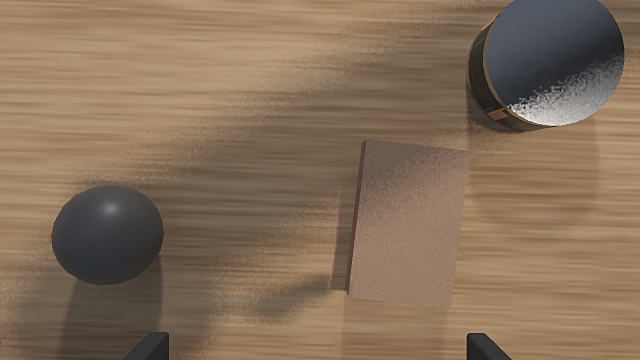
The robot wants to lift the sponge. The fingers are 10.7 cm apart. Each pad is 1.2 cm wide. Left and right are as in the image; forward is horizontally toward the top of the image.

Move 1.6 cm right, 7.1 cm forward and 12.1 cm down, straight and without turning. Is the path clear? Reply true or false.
false
